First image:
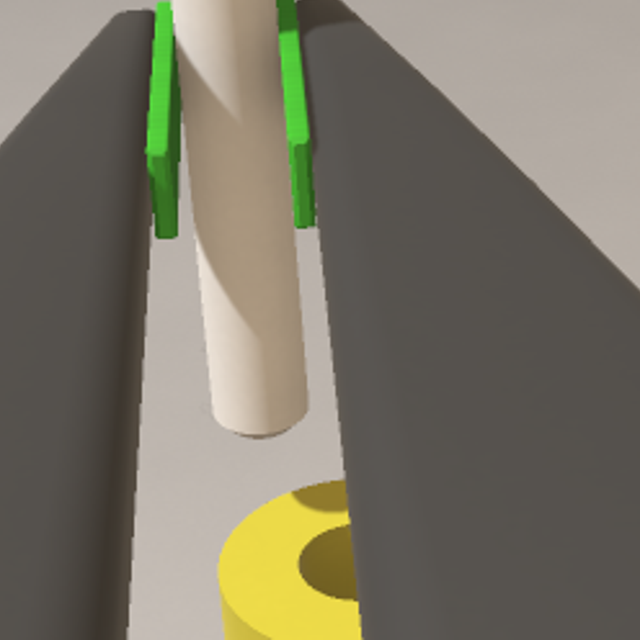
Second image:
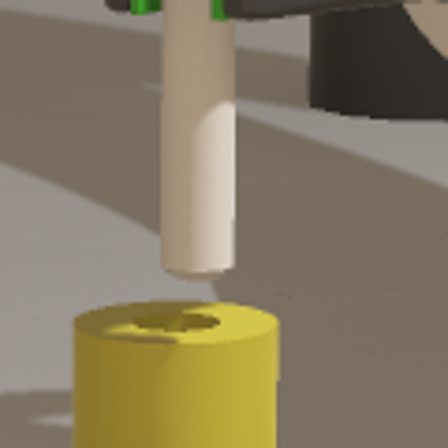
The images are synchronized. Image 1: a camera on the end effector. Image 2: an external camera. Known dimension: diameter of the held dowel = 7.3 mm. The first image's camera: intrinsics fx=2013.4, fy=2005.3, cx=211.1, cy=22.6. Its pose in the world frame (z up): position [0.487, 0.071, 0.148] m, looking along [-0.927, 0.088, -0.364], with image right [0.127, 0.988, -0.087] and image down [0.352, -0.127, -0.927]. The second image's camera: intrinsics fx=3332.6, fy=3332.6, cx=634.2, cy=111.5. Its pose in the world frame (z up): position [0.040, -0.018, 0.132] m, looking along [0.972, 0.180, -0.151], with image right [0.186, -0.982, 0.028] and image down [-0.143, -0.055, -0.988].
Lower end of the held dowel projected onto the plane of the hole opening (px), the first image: (269, 498)
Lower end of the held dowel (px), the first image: (262, 421)

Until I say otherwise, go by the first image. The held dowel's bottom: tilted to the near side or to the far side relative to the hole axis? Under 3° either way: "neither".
neither
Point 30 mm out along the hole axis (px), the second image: (177, 36)

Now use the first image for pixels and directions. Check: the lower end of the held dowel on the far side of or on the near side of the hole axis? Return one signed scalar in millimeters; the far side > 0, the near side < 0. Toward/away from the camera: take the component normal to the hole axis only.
8.8

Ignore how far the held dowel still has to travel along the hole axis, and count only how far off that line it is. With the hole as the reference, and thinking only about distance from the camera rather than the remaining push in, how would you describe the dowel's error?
Further from the camera than the target

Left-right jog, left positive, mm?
-6.5 mm

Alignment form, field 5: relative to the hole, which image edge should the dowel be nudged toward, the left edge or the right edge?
Right edge
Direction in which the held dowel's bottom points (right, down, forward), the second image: [-0.03, 0.99, 0.15]
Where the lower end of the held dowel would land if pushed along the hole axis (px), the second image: (196, 344)
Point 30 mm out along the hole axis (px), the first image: (334, 197)
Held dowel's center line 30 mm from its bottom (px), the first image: (229, 62)
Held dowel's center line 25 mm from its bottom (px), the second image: (199, 30)
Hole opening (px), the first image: (360, 561)
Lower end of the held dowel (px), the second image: (197, 276)
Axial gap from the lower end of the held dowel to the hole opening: 7.0 mm
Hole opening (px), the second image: (175, 321)
